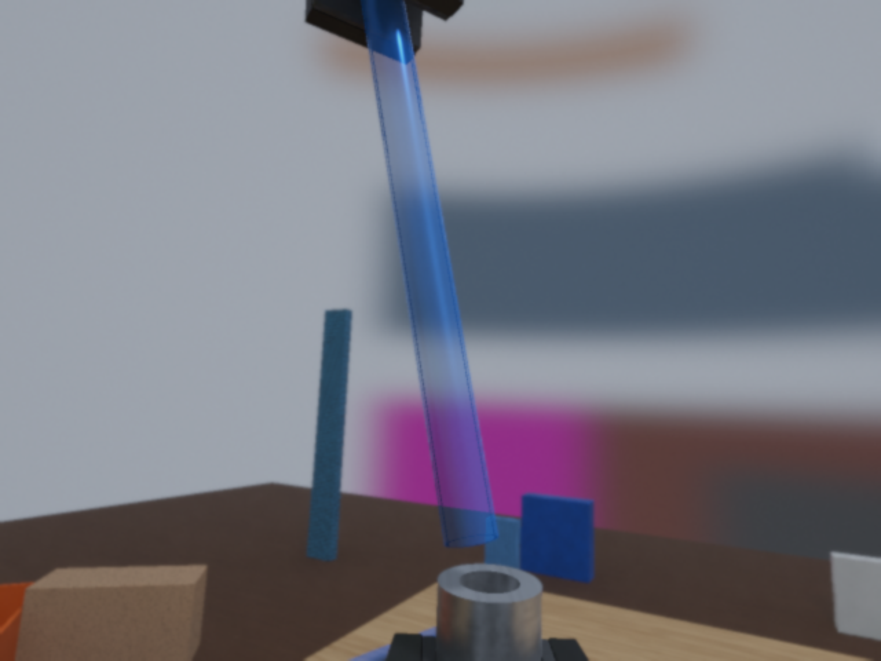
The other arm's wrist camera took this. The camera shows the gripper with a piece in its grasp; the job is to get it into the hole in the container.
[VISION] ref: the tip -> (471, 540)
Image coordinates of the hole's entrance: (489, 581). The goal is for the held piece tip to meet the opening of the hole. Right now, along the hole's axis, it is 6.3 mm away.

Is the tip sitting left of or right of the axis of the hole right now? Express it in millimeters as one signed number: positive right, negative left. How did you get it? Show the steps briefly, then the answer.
Tip at (471, 540), hole at (489, 581)
Gap along the axis ≈ 6.3 mm
Pushed straight in, it lands at (470, 585)
Its miss has a component of 19.1 px left
Scale that way ≈ 6.68 px/mm
Offset = 19.1 / 6.68 = 2.9 mm
Final answer: -2.9

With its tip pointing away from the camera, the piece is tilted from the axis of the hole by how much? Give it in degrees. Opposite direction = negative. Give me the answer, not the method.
-6

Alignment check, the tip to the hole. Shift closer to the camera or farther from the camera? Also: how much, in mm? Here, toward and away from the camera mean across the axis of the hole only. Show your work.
Tip at (471, 540), hole at (489, 581)
Gap along the axis ≈ 6.3 mm
Pushed straight in, it lands at (470, 585)
Its miss has a component of 4.8 px closer to the camera
Scale that way ≈ 2.44 px/mm
Offset = 4.8 / 2.44 = 2.0 mm
Final answer: farther, 2.0 mm

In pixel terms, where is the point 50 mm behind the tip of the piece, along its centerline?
(420, 233)

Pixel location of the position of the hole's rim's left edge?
(458, 579)

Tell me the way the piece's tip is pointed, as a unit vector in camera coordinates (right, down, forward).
[0.16, 0.96, -0.22]

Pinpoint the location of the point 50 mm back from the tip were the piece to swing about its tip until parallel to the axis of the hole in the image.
(479, 218)

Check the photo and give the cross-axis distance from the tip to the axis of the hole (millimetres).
3.5 mm
